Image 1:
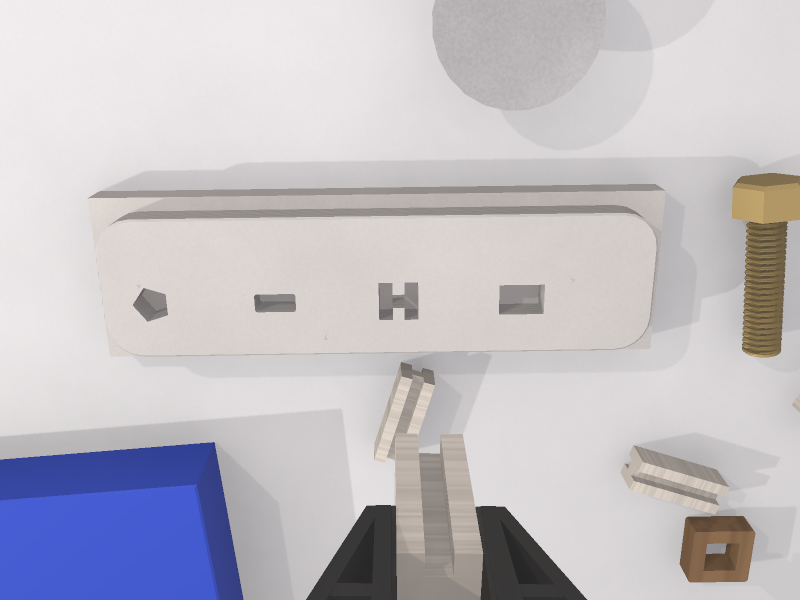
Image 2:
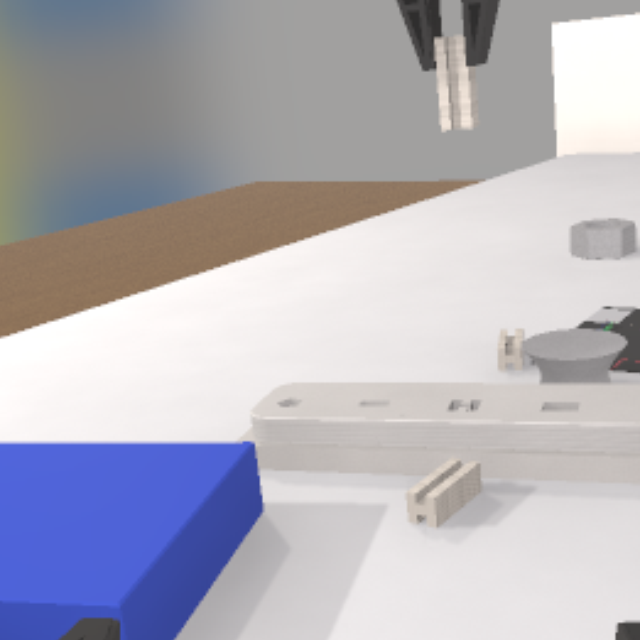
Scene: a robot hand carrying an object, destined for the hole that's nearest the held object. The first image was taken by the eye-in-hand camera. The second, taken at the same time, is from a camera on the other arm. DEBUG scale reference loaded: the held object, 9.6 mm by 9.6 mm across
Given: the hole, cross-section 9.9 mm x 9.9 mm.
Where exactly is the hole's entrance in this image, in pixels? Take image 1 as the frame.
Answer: [398, 301]
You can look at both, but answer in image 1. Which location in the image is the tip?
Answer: [428, 463]
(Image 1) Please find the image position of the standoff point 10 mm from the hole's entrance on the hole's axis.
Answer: [398, 315]
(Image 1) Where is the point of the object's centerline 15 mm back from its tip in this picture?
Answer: [433, 525]
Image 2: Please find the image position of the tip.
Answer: [460, 127]
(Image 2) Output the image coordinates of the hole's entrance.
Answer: [464, 404]
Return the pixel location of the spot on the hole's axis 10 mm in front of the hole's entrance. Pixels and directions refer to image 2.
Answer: [462, 376]
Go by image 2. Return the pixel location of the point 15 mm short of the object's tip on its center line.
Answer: [456, 77]
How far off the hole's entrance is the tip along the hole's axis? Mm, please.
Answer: 88 mm
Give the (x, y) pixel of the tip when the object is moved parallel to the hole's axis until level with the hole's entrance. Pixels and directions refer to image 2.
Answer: [479, 398]
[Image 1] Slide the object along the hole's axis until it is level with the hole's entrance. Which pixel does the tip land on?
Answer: [412, 276]
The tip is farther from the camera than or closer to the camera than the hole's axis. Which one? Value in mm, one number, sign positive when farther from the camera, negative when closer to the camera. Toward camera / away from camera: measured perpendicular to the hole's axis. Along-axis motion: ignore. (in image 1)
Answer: -6
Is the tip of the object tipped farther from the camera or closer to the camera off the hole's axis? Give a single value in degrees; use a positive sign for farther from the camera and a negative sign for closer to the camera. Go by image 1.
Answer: 0
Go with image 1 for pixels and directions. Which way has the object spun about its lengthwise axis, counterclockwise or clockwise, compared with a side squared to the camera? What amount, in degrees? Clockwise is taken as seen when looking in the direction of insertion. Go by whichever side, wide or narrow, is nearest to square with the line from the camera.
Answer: 6° clockwise
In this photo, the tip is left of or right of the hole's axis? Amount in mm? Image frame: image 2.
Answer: 5 mm right
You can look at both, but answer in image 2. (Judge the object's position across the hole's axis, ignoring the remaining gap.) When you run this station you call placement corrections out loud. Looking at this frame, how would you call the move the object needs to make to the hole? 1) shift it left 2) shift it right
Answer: 1
